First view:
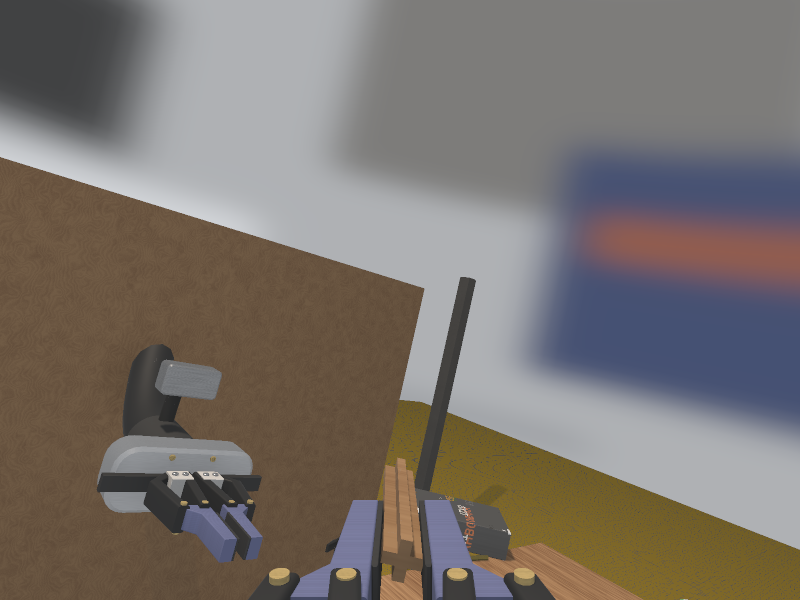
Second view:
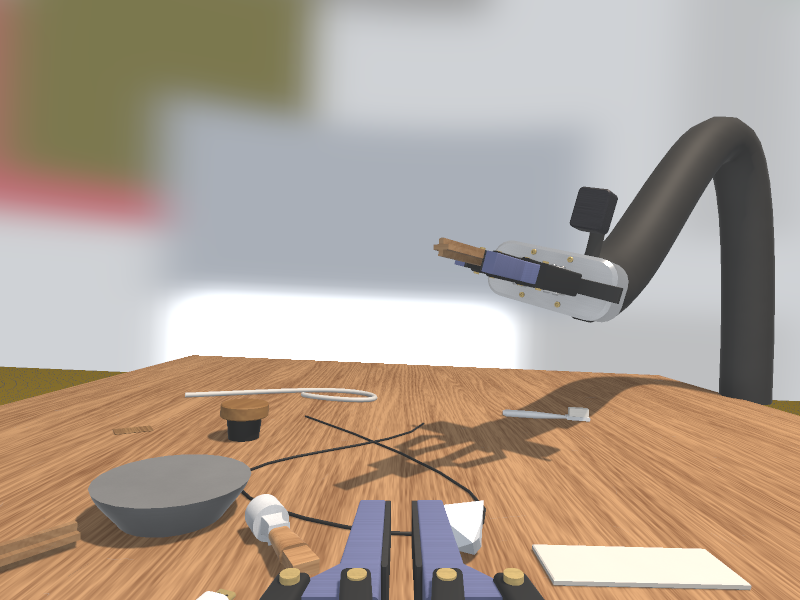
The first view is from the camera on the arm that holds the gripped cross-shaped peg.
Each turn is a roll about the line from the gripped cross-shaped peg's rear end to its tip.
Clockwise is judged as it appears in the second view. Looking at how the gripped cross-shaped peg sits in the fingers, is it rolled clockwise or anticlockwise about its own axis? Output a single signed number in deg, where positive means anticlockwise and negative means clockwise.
+13

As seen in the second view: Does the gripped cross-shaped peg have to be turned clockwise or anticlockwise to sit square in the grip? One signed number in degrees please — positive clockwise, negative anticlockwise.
+13

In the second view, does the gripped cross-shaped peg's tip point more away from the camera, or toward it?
toward
